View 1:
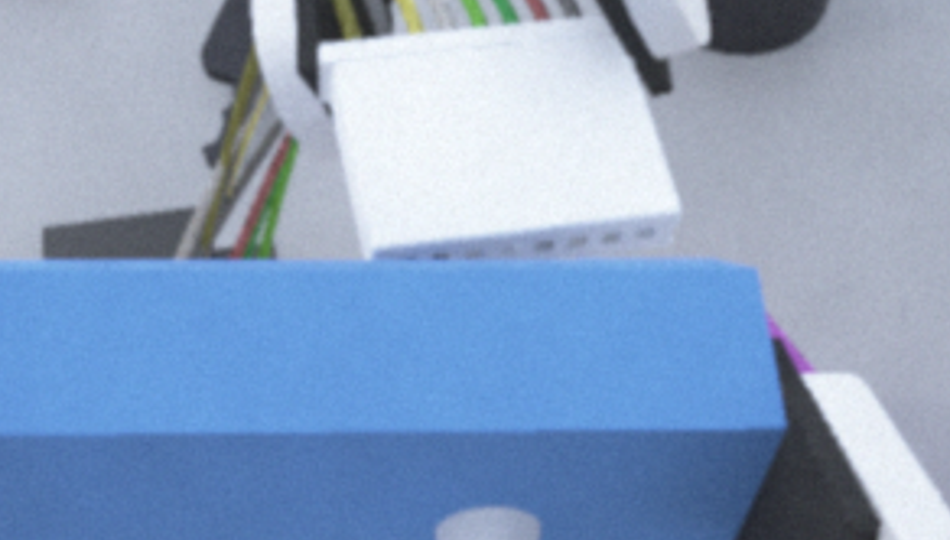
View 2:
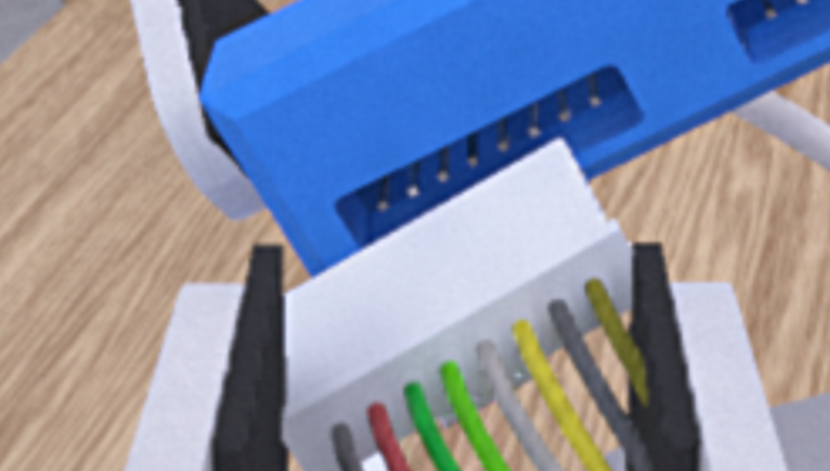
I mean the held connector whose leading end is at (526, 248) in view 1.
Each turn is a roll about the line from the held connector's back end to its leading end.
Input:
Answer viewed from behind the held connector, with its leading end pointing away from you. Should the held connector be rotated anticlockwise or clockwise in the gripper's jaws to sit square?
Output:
Clockwise

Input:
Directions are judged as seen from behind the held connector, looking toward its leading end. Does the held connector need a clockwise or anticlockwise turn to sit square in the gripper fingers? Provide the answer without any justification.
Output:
Clockwise

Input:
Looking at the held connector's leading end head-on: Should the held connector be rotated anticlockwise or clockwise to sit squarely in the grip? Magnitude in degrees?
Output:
Anticlockwise, 28.9 deg
